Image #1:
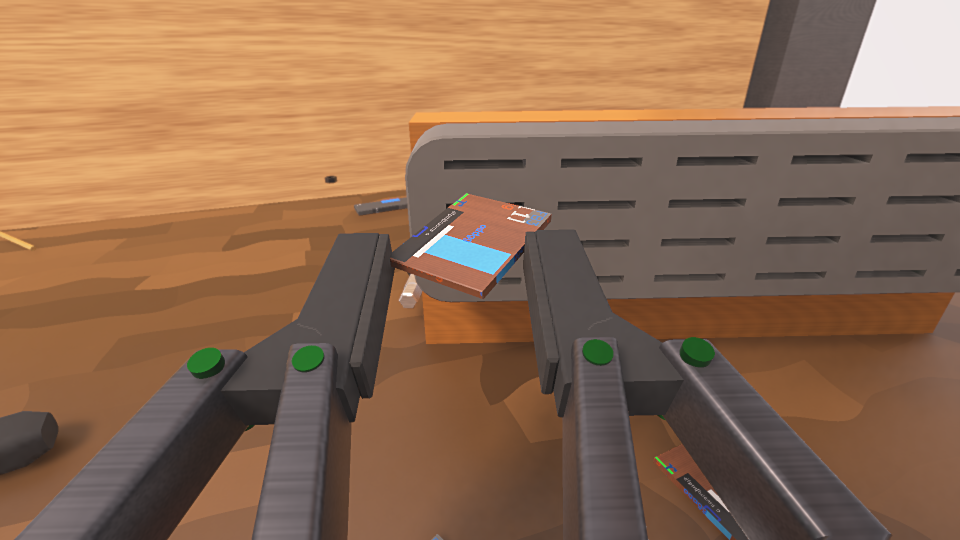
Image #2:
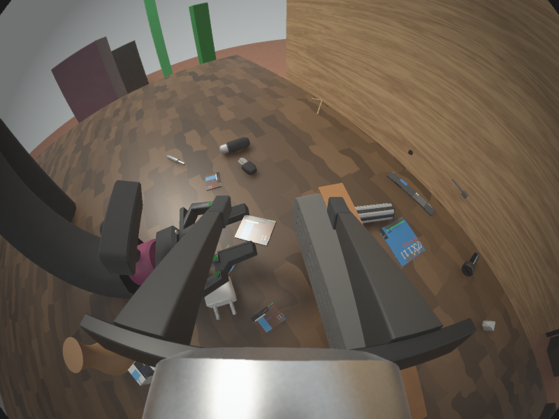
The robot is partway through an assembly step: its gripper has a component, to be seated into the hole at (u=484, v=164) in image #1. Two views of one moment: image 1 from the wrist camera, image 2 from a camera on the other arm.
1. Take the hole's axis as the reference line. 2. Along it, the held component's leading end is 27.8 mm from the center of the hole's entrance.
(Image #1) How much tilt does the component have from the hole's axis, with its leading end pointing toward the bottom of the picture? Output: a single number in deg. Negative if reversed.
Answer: -11
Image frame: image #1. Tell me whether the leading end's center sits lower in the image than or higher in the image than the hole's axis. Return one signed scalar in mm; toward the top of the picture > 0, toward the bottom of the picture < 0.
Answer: -3.7
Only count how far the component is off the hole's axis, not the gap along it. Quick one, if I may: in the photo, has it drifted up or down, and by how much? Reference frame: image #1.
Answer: Down, 3.7 mm
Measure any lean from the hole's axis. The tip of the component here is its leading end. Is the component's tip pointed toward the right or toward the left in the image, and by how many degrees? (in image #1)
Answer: Toward the right, 32°
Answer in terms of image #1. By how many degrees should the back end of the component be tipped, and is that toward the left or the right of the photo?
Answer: 32°, toward the right.
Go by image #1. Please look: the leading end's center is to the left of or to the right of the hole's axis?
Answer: right
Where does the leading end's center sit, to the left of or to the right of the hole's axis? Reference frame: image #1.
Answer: right
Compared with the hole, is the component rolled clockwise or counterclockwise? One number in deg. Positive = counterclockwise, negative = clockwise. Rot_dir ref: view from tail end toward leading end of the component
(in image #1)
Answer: 0
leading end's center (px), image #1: (507, 206)
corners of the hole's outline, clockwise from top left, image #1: (443, 160), (525, 159), (525, 168), (444, 169)
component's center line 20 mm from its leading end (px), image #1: (463, 247)
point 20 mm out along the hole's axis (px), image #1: (487, 182)
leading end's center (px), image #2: (271, 233)
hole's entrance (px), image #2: (302, 220)
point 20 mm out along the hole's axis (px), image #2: (279, 225)
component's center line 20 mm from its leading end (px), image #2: (251, 228)
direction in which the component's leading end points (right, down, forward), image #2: [0.93, 0.18, -0.34]
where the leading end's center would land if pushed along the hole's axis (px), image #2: (303, 226)
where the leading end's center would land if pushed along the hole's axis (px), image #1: (499, 176)
